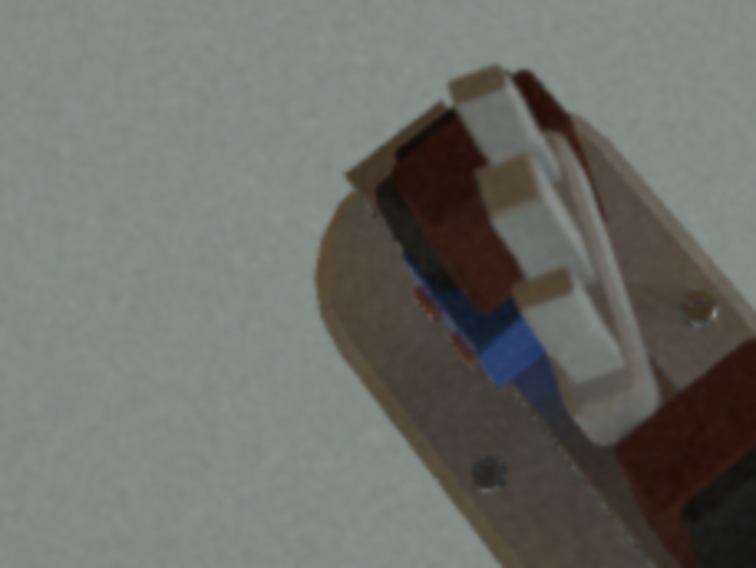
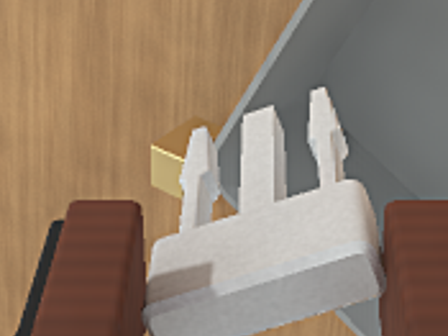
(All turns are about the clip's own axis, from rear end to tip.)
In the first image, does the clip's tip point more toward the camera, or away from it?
Toward
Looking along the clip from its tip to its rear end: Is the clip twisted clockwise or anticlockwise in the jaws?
Clockwise
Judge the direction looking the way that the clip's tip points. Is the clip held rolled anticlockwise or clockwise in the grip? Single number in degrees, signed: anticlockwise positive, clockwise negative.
20
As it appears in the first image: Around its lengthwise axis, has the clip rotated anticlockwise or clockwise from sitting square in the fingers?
Clockwise
